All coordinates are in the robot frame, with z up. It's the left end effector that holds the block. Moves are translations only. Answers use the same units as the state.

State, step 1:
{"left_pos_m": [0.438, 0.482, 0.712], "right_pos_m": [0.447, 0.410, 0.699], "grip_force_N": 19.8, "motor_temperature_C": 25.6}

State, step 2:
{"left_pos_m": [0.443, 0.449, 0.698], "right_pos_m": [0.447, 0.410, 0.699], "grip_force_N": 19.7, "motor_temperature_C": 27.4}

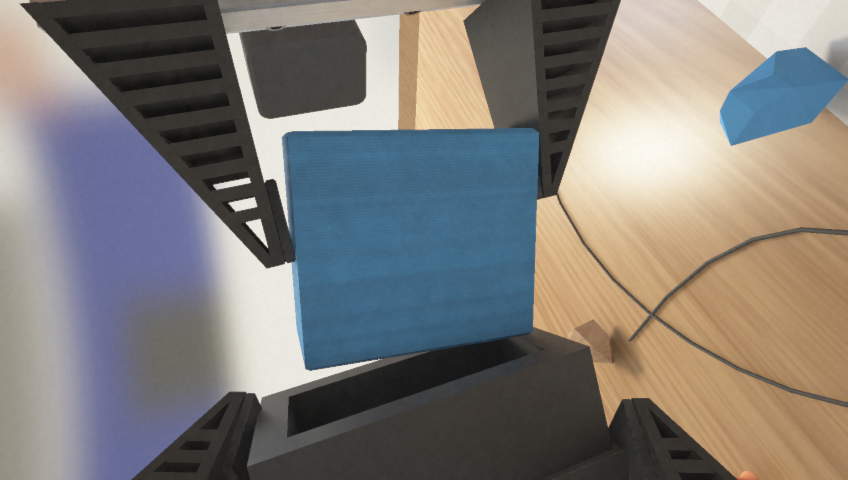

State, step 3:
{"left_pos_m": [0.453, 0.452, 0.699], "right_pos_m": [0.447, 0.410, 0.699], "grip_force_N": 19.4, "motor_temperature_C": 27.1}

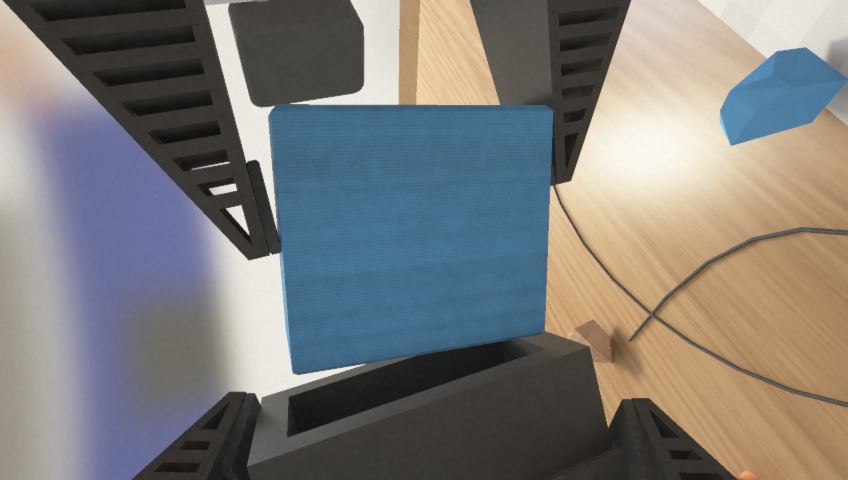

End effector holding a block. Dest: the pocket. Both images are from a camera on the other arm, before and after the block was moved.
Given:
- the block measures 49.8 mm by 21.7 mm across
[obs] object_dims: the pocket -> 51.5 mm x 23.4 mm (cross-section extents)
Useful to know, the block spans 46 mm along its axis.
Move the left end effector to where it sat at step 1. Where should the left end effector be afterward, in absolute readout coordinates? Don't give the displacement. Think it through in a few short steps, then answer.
Now at [0.453, 0.452, 0.699]
Move by [-0.015, 0.030, 0.013]
x: 0.453 - 0.015 = 0.438
y: 0.452 + 0.030 = 0.482
z: 0.699 + 0.013 = 0.712
Answer: [0.438, 0.482, 0.712]
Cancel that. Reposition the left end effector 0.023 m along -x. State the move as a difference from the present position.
[-0.023, 0.000, 0.000]
